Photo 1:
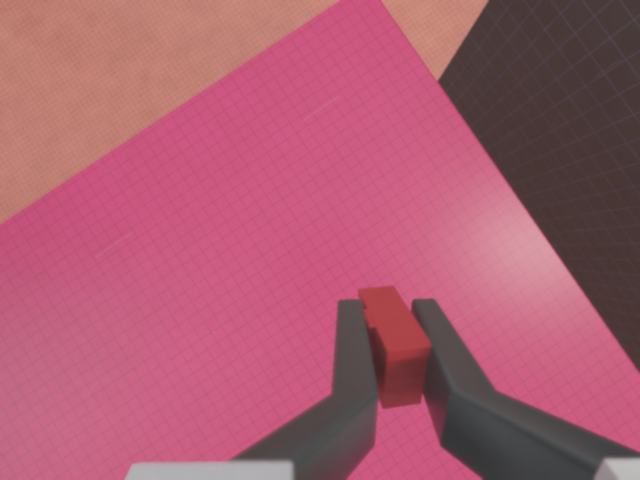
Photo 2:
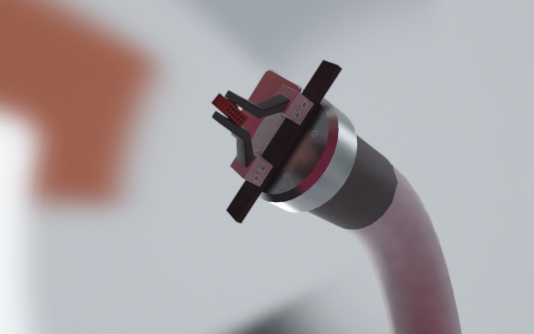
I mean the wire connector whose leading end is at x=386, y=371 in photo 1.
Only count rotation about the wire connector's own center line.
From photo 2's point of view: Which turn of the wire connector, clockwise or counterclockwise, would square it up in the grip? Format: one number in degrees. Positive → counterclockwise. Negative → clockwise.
9

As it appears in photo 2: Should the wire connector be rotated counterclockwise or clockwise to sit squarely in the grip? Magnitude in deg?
Counterclockwise, 9 degrees
